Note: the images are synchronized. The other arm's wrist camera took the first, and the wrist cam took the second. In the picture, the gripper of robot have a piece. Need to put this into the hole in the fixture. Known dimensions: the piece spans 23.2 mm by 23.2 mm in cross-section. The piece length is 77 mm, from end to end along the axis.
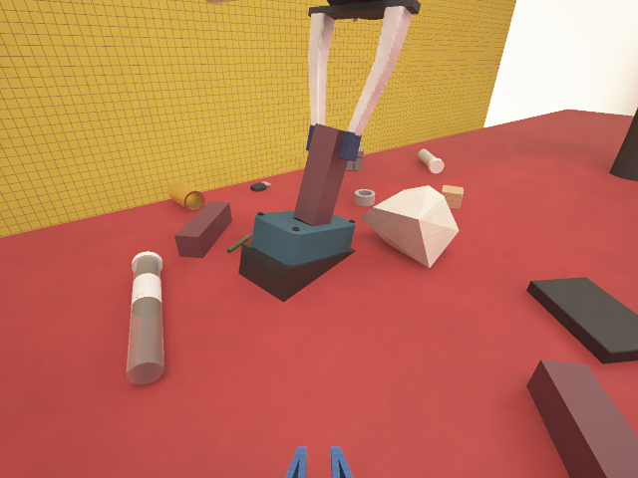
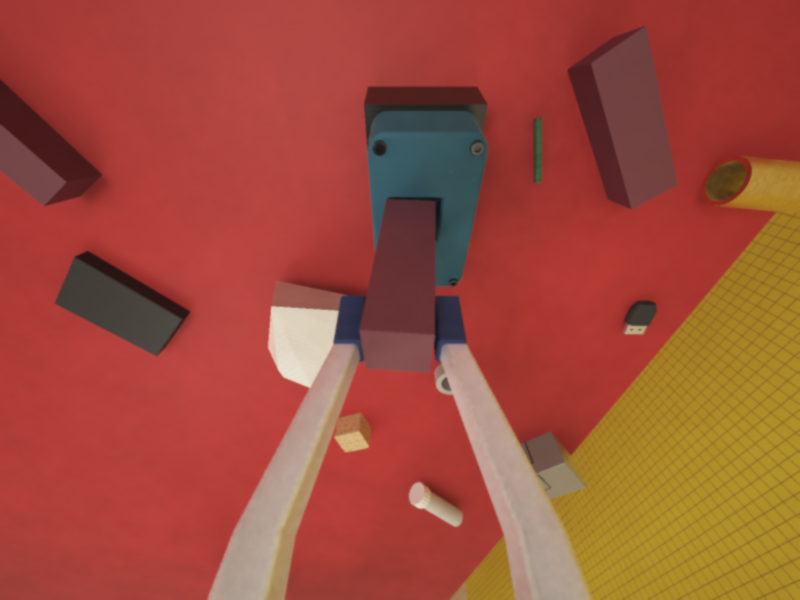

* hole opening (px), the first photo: (310, 220)
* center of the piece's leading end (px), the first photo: (311, 220)
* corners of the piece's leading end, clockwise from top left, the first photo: (293, 215), (310, 214), (330, 223), (313, 226)
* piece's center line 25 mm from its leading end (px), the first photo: (319, 192)
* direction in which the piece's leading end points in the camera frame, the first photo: [-0.25, 0.91, 0.34]
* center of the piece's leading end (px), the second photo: (410, 221)
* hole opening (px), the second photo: (414, 221)
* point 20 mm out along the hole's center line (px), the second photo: (416, 246)
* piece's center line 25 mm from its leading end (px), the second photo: (407, 252)
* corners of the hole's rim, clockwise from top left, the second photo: (389, 199), (441, 199), (437, 241), (390, 241)
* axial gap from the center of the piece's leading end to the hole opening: 1.1 mm
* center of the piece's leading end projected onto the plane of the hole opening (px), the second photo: (410, 219)
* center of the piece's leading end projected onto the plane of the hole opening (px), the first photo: (311, 221)
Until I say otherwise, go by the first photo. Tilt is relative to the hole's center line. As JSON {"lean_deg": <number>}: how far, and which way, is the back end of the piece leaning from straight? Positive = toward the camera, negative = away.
{"lean_deg": 3}
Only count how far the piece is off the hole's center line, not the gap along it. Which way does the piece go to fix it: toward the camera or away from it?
Away from the camera, 2.3 mm.
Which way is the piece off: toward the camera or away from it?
Toward the camera, 2.3 mm.
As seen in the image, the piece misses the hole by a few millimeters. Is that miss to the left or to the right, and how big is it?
To the right, 1.3 mm
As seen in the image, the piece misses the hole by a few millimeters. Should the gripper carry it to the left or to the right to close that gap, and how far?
To the left, 1.3 mm
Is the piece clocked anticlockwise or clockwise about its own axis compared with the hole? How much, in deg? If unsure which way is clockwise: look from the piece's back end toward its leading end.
0°
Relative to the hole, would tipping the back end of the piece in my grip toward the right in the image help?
No
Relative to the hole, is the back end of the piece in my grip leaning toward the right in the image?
Yes
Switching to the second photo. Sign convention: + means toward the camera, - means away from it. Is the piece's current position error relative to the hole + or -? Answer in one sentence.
The error is +.
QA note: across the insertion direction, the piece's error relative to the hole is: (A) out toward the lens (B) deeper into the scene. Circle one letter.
A
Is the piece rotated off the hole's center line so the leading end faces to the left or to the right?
right
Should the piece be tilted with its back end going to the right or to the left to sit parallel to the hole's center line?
right
